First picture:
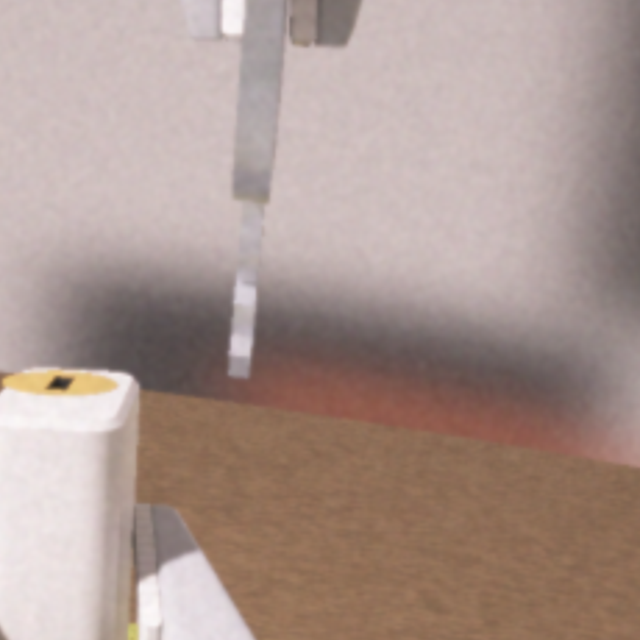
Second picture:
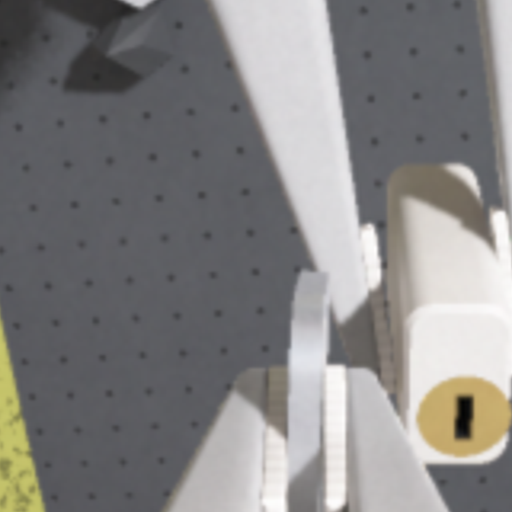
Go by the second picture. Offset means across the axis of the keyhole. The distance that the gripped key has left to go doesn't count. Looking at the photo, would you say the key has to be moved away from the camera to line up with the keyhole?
Yes

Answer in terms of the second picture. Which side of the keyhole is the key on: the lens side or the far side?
the lens side

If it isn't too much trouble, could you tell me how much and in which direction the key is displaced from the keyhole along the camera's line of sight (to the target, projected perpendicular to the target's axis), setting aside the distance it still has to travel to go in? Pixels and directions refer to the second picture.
15.2 mm toward the camera

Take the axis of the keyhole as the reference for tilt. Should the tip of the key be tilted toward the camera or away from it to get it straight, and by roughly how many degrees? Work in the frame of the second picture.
Toward the camera, 17°

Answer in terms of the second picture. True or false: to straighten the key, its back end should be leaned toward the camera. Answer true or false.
false

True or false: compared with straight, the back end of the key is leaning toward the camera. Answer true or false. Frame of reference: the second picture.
true

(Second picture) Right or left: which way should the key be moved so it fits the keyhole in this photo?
right
